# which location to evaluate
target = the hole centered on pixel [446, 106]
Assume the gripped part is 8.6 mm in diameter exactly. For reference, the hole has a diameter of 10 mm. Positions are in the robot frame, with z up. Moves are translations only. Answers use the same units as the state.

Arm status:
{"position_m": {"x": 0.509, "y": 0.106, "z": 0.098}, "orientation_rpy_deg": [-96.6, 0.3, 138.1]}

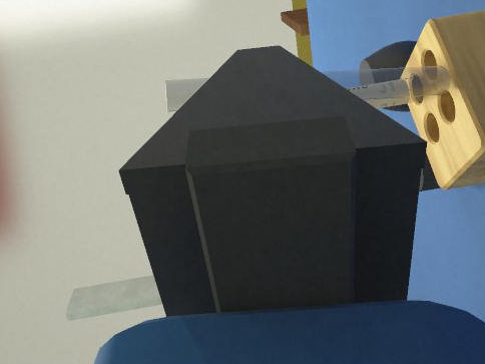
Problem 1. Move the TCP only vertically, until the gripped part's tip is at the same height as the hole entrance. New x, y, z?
{"x": 0.509, "y": 0.106, "z": 0.095}

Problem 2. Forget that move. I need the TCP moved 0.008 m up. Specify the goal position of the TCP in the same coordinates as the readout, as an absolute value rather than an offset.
{"x": 0.509, "y": 0.106, "z": 0.106}
